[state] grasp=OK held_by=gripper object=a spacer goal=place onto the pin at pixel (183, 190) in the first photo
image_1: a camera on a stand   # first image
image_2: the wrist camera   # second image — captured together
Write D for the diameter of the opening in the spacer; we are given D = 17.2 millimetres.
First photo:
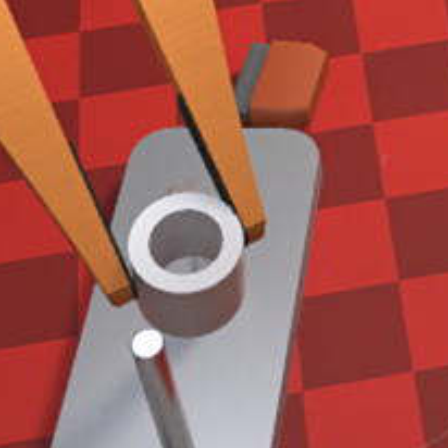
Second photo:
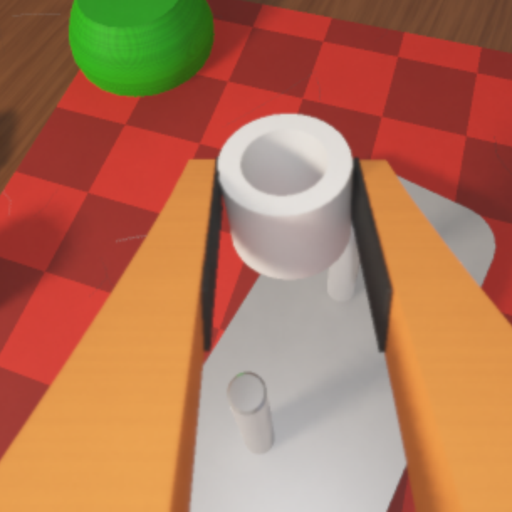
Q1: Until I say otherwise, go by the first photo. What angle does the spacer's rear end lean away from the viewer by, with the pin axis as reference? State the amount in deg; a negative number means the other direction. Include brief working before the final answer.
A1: If it were straight, the spacer would be seen about 38° from end-on
It's seen about 29° from end-on
Its rear end leans 38 - 29 = 9° toward the viewer, so its lower end points away from the viewer
So: -9
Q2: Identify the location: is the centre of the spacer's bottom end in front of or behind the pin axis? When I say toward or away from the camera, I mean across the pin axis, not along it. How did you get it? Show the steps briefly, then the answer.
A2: The first photo: lower end at [191, 288], pin at [183, 190]
The second photo: lower end at [290, 227], pin at [246, 392]
Let g be the gap along the axis, d the offset away from the first photo's camera, and s the offset to the right in the first photo
s ≈ -4.1 mm
In the first photo it looks -22.9 mm out along the axis: 0.65 g + 0.76 d + 0.01 s = -22.9
In the second photo it looks 28.6 mm out along the axis: 0.22 g - 0.87 d + 0.44 s = 28.6
Solving: g = 4.4 mm, d = -33.8 mm
So: in front
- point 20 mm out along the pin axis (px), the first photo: [170, 139]
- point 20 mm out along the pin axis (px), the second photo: [238, 364]
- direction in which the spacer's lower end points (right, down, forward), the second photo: [0.10, 0.72, 0.69]
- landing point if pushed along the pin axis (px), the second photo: [291, 235]
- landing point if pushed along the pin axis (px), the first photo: [193, 299]
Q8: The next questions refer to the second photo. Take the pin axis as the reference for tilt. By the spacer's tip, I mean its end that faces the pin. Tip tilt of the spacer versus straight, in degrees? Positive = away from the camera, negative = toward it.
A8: -10°
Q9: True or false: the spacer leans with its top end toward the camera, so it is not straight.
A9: False
